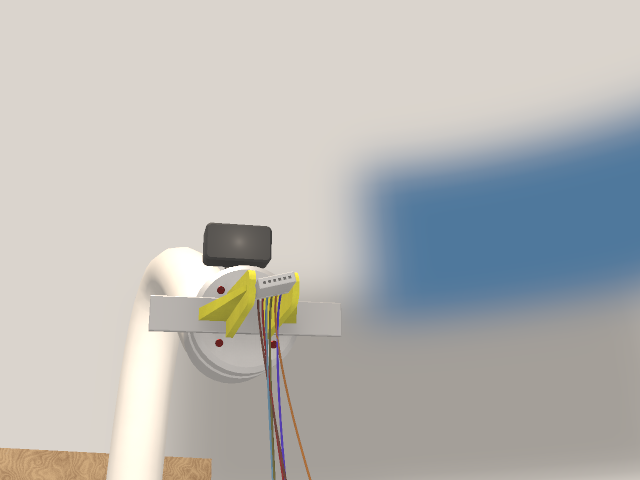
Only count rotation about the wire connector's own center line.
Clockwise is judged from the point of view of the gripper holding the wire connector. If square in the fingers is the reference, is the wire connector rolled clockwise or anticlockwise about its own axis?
clockwise
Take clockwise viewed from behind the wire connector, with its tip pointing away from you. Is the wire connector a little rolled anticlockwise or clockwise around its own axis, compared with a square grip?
clockwise
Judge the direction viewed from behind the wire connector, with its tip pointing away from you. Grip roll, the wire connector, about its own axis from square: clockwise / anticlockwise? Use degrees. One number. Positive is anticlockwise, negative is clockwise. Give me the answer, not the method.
-14
